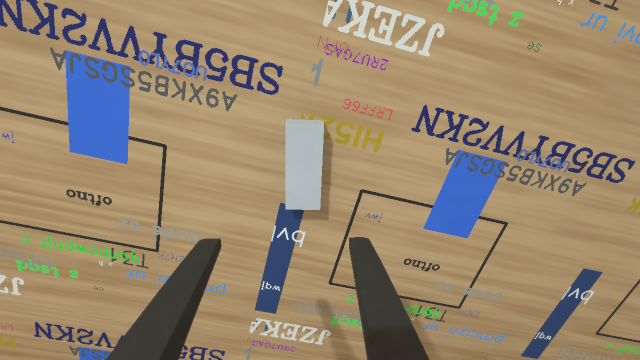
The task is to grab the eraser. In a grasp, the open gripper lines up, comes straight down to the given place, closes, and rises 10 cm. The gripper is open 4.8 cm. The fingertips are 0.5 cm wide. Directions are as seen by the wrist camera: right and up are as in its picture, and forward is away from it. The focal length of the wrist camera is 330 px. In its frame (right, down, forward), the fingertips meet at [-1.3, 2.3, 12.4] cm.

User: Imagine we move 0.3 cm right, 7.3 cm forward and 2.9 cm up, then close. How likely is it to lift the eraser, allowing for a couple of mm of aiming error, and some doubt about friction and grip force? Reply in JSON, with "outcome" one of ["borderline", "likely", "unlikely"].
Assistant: {"outcome": "borderline"}
